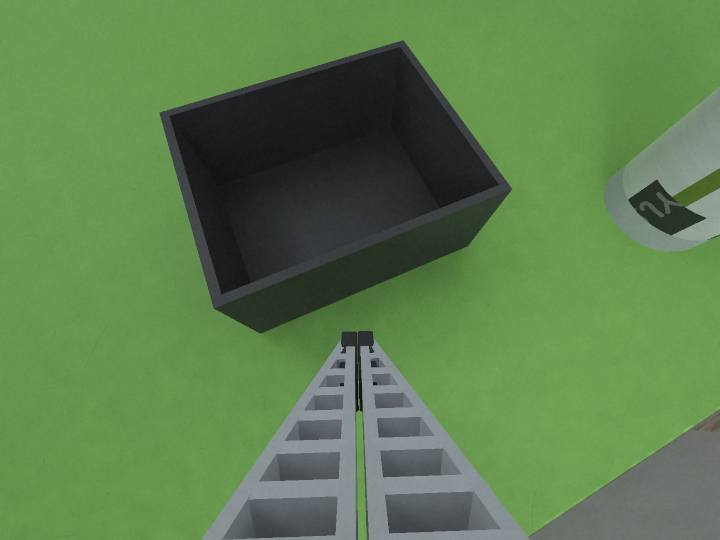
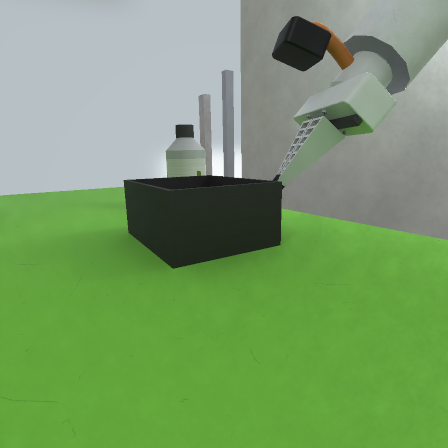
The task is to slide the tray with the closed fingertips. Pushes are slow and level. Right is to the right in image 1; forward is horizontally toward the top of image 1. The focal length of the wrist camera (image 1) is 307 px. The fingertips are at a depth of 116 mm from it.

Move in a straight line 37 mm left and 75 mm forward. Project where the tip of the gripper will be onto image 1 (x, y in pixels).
(278, 178)

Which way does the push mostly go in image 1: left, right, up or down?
up

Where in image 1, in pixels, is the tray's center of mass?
(332, 194)

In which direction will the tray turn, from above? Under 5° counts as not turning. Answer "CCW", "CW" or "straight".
CW

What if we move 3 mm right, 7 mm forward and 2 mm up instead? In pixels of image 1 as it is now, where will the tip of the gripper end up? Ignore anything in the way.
(365, 325)

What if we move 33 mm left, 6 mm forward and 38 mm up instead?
(235, 301)
